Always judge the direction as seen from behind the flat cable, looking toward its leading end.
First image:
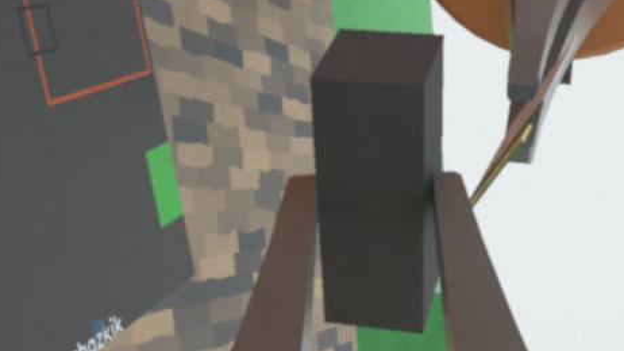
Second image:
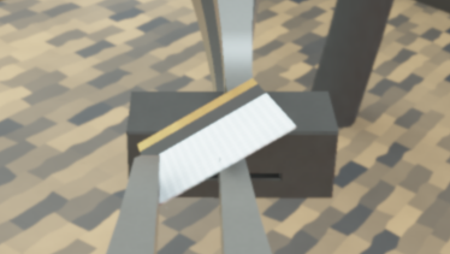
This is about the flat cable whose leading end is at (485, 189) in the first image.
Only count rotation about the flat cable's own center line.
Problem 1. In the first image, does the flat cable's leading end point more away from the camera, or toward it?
toward

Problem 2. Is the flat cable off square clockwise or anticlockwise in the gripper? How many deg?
anticlockwise, 29 degrees
